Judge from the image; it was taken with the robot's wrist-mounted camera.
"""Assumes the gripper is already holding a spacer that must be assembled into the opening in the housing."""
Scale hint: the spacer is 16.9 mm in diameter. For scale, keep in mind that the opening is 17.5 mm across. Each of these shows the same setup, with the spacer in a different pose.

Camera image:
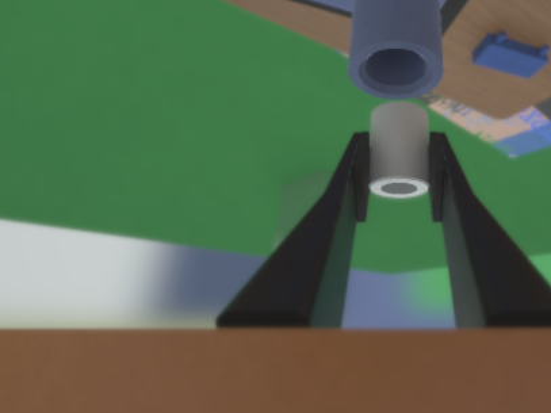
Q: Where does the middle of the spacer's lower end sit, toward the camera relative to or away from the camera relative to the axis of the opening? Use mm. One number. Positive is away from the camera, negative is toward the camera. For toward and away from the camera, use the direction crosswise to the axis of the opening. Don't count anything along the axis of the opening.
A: +11.0

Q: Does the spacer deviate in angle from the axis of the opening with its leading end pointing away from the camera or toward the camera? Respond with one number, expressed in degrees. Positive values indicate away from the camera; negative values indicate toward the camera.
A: -0.8

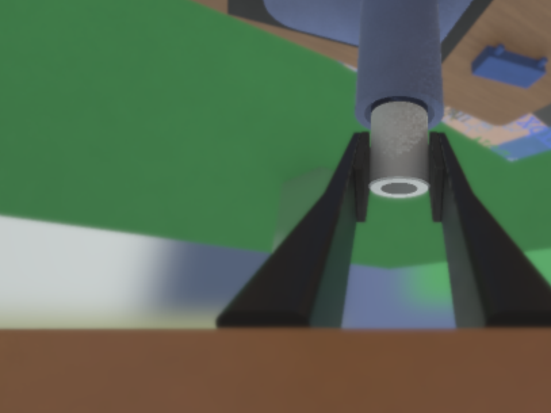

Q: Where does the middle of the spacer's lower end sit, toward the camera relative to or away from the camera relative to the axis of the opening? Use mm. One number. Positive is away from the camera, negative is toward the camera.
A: 0.0

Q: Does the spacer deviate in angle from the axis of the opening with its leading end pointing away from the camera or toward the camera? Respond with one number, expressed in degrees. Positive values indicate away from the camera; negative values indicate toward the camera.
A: 0.0

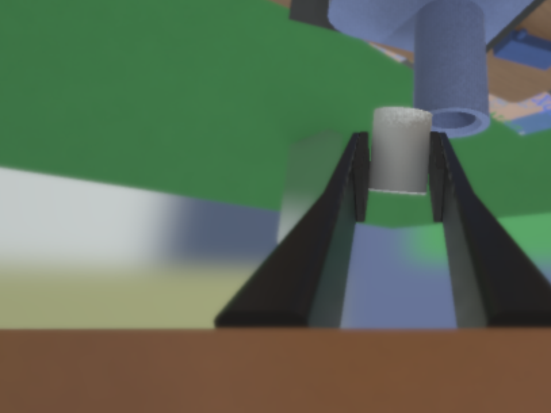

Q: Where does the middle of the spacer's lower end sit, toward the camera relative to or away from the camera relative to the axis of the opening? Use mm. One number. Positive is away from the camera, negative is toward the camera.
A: -23.8

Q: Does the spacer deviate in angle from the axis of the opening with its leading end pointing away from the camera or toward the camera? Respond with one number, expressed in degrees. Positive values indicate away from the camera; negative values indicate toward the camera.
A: -13.6

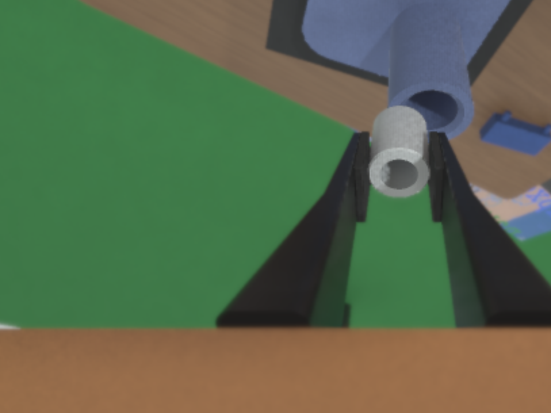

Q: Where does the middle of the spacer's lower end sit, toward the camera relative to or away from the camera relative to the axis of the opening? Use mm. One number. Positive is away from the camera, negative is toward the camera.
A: +3.4

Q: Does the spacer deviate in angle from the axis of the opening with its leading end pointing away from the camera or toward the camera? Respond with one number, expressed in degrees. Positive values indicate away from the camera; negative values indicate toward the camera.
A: +15.5

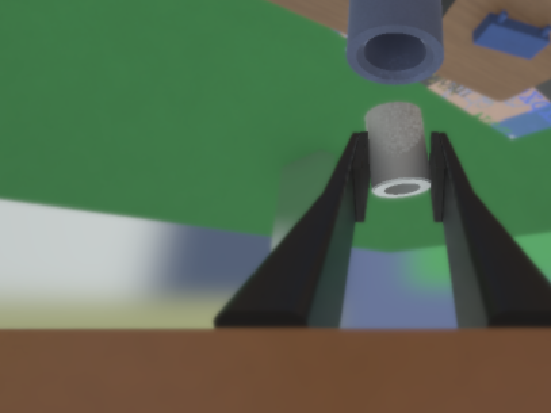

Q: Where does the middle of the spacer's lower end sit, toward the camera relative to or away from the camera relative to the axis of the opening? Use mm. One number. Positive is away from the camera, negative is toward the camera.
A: +14.3

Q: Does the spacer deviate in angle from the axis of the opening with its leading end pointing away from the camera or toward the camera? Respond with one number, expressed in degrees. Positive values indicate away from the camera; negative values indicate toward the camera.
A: +0.2

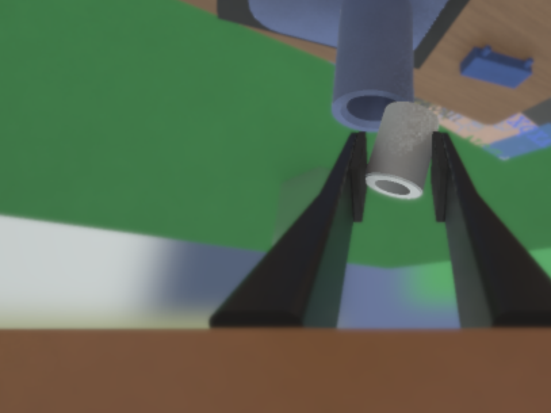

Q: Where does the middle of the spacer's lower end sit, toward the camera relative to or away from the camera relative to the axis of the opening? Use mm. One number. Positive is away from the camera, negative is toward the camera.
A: -8.2
